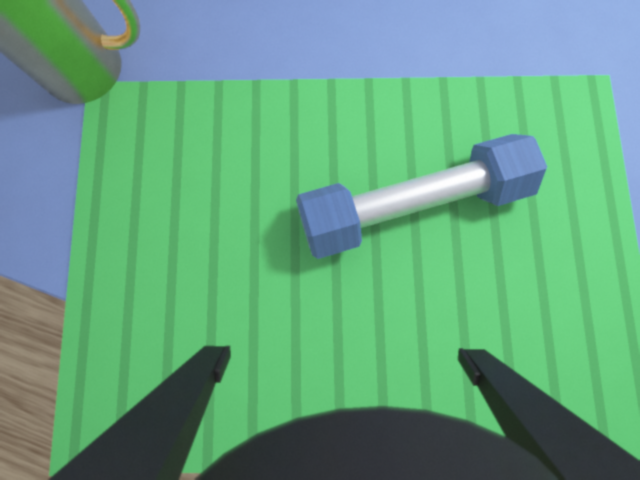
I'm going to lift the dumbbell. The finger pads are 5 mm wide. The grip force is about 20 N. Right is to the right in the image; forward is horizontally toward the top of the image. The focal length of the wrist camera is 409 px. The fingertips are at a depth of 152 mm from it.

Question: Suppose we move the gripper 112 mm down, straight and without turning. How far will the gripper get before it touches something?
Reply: All the way

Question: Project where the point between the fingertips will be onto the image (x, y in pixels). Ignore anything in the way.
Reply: [333, 337]

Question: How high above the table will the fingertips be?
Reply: 41 mm

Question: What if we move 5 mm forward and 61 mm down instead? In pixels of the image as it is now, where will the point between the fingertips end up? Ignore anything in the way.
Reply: [336, 332]

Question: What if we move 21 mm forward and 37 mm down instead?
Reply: [338, 299]

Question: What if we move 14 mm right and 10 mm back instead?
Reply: [384, 380]

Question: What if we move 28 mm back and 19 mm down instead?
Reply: [342, 419]

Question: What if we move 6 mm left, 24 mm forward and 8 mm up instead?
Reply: [329, 286]

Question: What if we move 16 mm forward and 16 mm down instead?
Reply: [341, 309]

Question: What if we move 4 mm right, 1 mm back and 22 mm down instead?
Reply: [351, 349]
